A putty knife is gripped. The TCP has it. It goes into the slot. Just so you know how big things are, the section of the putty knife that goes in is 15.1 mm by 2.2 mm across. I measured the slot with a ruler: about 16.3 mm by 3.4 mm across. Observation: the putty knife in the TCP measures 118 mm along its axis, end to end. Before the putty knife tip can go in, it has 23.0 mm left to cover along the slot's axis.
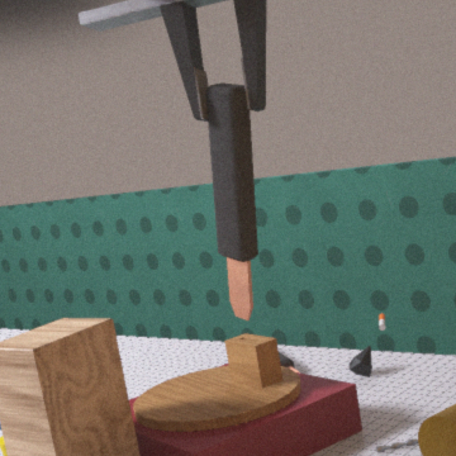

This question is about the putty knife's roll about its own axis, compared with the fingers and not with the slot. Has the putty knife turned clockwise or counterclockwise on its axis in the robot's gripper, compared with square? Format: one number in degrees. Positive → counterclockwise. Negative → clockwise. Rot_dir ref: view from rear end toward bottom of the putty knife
-32
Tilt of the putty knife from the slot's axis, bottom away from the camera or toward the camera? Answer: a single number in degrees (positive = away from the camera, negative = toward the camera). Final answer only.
11
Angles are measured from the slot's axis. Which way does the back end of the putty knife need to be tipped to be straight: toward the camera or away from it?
The back end needs to be tipped away from the camera.
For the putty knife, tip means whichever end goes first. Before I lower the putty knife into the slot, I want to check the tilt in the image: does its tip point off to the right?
No
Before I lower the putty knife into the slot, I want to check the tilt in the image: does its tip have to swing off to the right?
Yes
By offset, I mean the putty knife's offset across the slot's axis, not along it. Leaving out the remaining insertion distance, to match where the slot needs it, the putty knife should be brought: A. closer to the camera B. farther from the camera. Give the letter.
B
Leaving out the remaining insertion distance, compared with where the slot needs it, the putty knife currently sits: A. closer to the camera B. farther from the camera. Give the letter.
A
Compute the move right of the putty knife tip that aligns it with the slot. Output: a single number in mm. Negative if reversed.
2.1
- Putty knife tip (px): (242, 317)
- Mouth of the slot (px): (250, 339)
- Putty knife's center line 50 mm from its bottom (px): (236, 225)
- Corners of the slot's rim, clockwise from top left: (239, 338), (243, 337), (261, 340), (256, 341)
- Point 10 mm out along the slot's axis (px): (247, 322)
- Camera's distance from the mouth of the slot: 49.5 cm
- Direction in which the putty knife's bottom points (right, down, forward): [0.07, 0.92, 0.38]
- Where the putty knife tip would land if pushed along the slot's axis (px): (249, 360)
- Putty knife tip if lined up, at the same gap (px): (243, 300)
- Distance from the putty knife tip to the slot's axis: 43.6 mm
